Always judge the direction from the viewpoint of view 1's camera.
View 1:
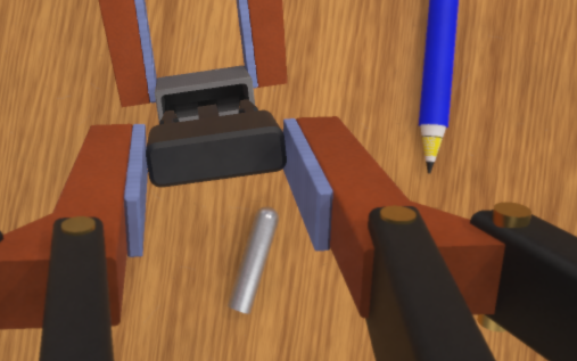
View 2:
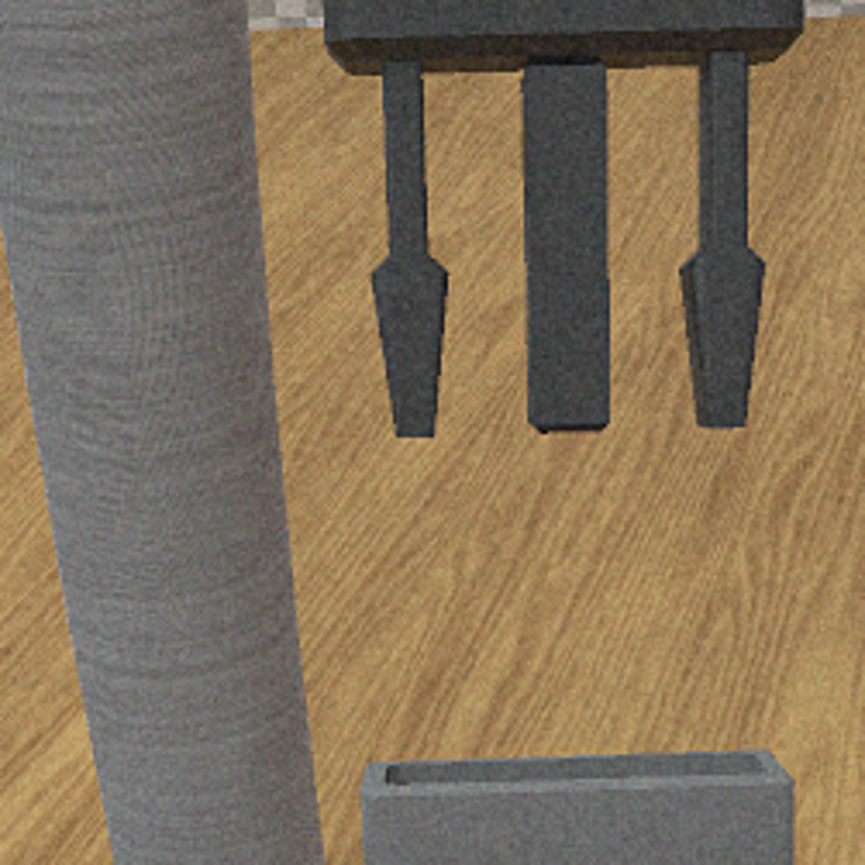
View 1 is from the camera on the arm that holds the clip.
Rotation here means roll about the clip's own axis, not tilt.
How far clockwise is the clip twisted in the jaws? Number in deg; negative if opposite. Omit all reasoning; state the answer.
-6.4
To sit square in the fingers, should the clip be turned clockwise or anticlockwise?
Clockwise
